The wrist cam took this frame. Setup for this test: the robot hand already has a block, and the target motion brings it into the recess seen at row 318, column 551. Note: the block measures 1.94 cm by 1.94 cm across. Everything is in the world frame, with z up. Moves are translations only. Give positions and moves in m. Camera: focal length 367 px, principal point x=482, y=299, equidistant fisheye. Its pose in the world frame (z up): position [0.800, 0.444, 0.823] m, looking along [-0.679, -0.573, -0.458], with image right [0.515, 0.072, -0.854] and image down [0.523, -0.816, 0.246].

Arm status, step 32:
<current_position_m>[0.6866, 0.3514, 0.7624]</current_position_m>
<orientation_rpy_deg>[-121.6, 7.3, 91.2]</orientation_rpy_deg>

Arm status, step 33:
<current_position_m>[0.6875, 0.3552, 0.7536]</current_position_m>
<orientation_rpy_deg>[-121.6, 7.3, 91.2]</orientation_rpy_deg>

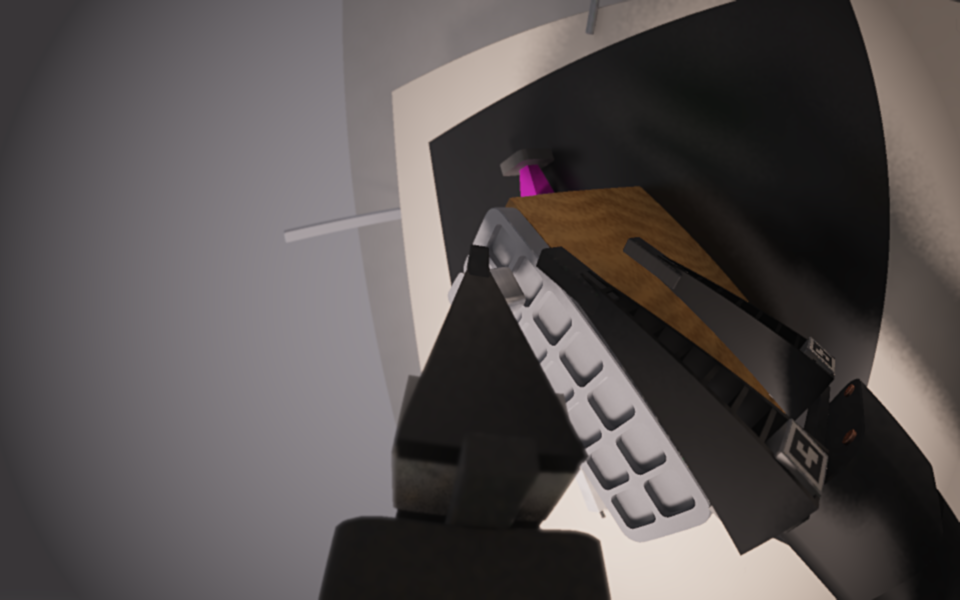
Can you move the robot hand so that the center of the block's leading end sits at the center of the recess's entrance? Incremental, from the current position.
[0.0166, -0.0077, -0.0141]
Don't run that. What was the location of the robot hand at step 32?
[0.6866, 0.3514, 0.7624]
